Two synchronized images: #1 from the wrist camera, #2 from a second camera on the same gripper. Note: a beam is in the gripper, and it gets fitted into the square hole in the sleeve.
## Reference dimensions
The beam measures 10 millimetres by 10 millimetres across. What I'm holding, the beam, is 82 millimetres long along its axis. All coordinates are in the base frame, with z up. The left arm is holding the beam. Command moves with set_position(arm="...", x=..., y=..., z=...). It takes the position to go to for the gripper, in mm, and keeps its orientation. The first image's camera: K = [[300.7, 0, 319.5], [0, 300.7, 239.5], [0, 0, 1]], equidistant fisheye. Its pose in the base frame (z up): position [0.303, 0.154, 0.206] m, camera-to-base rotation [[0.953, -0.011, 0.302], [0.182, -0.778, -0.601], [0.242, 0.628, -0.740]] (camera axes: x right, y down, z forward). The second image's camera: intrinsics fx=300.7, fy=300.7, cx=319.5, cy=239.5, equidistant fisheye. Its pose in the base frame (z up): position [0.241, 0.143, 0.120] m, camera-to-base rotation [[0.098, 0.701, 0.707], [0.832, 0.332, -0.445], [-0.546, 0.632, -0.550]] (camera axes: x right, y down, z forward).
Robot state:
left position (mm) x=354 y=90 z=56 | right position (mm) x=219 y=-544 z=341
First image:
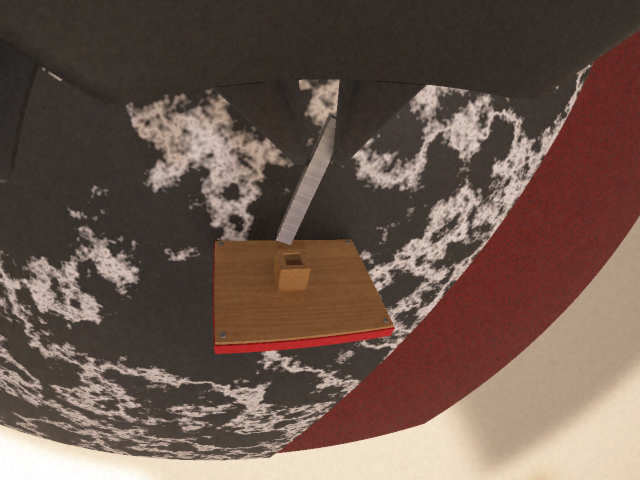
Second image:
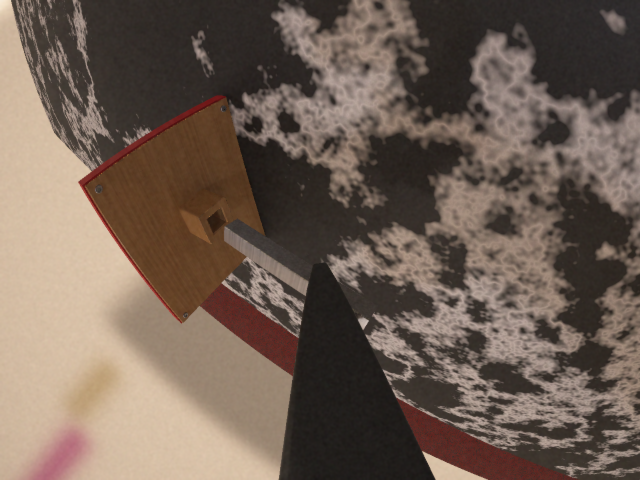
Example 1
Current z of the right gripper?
341

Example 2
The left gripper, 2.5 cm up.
set_position(arm="left", x=354, y=90, z=81)
